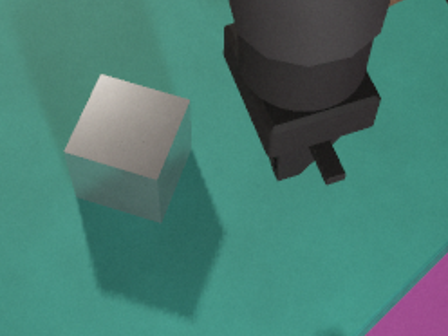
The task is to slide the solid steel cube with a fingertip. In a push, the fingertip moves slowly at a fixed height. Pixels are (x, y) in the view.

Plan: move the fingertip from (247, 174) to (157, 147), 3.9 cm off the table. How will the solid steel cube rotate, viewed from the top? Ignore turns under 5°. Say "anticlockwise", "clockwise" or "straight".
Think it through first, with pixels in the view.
In the view, it goes mostly left.
The center of mass is at (131, 149). Projected to the push's height, it's at (130, 140).
The push's line passes through the center of mass.
Pushing left, through the center of mass, slides it with almost no turn.
Answer: straight
